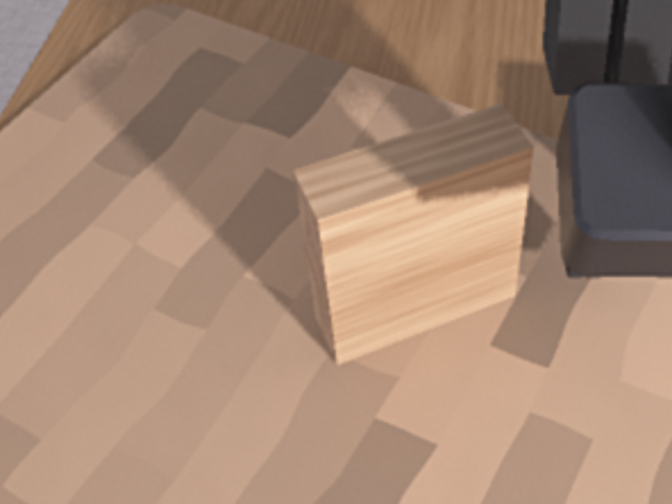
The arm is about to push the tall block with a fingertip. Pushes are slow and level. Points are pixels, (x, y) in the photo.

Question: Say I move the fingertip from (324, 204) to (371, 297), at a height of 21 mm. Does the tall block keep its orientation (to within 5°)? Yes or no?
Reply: No
